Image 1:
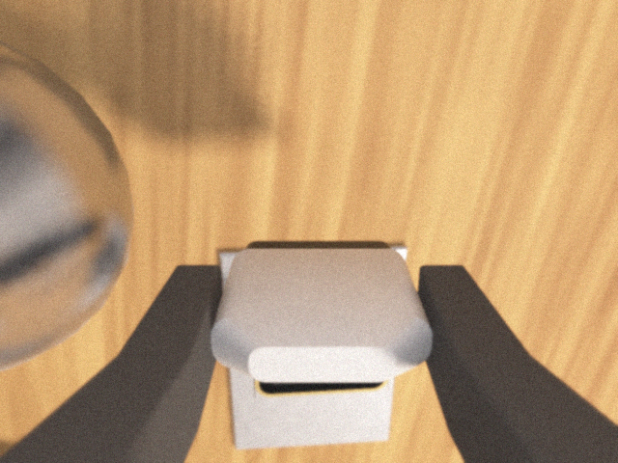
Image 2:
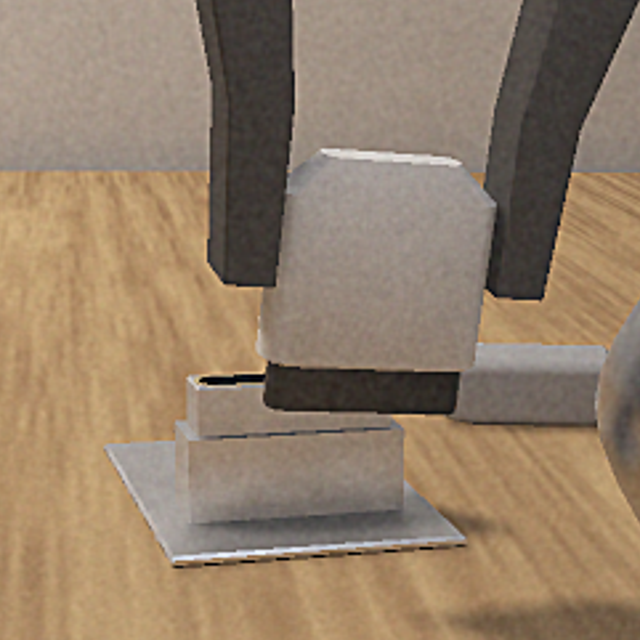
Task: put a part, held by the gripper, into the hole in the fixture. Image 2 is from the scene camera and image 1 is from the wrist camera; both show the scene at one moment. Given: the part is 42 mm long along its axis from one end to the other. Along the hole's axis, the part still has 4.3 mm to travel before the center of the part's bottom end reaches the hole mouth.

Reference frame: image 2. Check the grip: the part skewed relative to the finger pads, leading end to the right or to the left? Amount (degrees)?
0°

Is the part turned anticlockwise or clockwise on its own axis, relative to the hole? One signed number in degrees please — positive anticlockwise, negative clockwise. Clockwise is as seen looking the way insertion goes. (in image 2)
0

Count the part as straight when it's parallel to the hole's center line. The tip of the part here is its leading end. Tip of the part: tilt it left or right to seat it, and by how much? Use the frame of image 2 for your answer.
Right by 6°

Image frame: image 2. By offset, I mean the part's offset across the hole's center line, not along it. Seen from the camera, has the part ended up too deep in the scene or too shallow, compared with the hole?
Too shallow

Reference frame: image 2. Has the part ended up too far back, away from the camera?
No

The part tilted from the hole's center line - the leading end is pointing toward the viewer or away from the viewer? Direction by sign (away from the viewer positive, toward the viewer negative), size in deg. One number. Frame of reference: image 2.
4

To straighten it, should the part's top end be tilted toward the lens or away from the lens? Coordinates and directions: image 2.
Away from the lens, 4 degrees.

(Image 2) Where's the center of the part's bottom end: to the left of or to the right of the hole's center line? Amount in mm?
right, 12.2 mm

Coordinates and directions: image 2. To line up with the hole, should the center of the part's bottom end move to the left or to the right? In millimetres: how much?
left, 12.2 mm

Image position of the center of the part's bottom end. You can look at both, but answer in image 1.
[318, 253]

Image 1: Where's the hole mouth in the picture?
[322, 381]

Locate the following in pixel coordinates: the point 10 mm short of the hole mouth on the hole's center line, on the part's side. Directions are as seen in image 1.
[326, 409]

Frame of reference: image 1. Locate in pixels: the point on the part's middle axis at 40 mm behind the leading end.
[322, 359]

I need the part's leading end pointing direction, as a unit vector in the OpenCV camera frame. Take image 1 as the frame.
[0.00, -0.37, 0.93]

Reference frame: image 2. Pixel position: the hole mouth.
[289, 377]

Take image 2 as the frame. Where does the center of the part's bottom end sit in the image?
[360, 407]

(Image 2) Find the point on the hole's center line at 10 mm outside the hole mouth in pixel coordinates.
[289, 323]

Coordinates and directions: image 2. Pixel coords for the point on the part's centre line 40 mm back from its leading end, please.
[390, 166]

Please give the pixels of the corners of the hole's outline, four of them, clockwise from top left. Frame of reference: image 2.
[196, 377], [371, 369], [382, 377], [203, 386]

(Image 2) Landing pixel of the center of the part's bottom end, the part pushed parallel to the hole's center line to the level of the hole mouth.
[359, 432]

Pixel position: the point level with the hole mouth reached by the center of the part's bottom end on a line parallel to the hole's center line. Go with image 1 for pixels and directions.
[316, 244]
